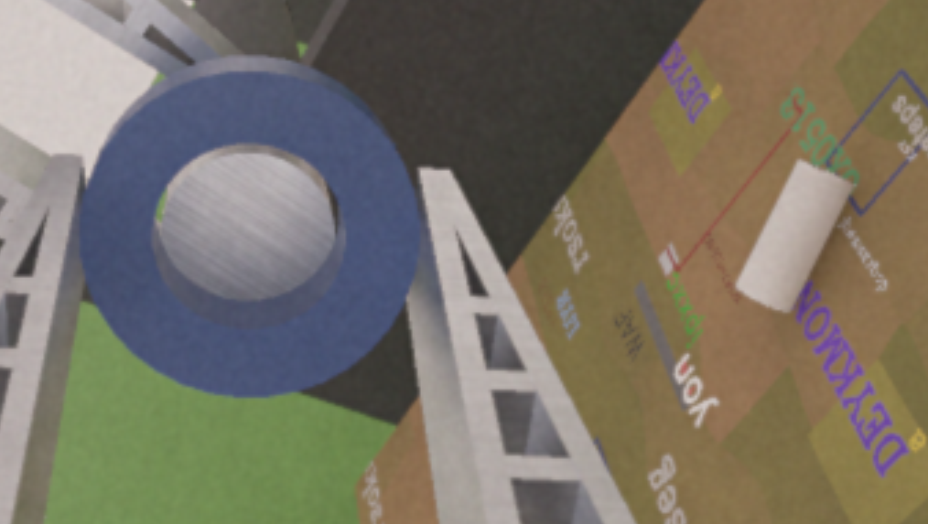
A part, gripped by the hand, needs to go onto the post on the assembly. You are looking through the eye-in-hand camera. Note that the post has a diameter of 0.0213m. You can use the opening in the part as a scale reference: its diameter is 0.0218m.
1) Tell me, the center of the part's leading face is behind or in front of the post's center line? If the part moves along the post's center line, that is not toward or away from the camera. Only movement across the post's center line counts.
in front
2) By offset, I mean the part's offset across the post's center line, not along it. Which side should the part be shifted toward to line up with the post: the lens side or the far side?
the far side
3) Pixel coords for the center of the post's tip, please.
[247, 237]
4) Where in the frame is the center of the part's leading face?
[247, 213]
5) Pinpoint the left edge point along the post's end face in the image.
[160, 240]
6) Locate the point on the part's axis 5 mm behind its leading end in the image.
[248, 226]
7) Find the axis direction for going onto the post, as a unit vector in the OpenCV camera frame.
[0.03, -0.18, 0.98]
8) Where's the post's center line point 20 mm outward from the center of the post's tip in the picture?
[249, 294]
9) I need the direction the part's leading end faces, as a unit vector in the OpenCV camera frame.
[0.03, -0.18, 0.98]
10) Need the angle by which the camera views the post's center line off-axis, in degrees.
18
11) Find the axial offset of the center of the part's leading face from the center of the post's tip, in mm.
3.3
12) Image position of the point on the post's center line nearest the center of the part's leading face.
[248, 246]
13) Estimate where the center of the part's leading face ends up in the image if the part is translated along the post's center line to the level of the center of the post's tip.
[247, 205]
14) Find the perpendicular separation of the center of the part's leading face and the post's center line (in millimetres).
4.0
